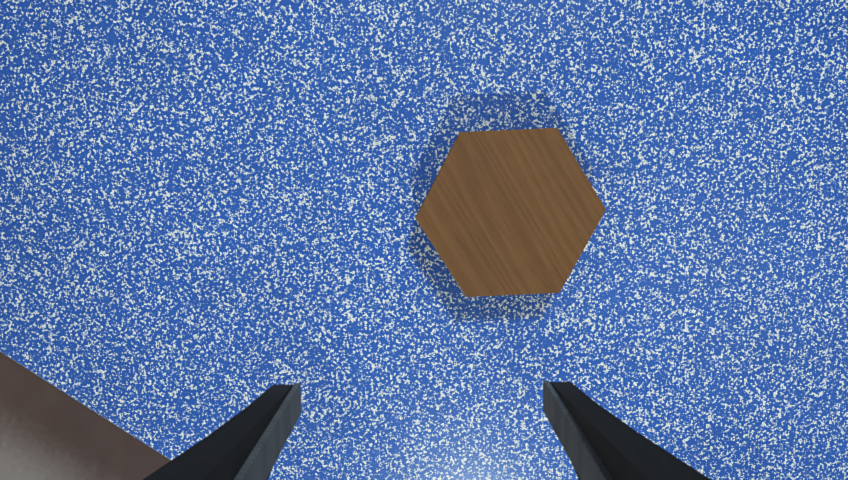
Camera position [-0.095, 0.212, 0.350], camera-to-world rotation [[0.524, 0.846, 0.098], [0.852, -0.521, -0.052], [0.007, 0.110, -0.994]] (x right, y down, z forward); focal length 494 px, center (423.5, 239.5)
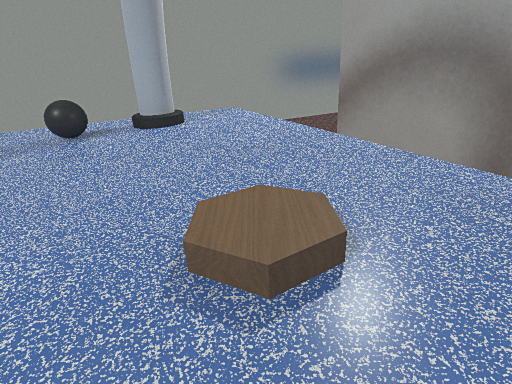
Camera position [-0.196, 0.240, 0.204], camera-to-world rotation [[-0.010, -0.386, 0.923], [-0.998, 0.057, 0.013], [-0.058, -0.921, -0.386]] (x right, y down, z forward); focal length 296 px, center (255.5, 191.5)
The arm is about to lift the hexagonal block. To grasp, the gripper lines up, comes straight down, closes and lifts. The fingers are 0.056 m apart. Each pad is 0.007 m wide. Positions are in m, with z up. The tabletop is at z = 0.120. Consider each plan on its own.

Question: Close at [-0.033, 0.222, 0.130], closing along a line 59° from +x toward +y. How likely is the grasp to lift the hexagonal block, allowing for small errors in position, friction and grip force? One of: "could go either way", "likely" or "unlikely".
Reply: could go either way

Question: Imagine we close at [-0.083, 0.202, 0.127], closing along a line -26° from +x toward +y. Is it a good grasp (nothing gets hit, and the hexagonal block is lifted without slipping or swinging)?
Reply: No.
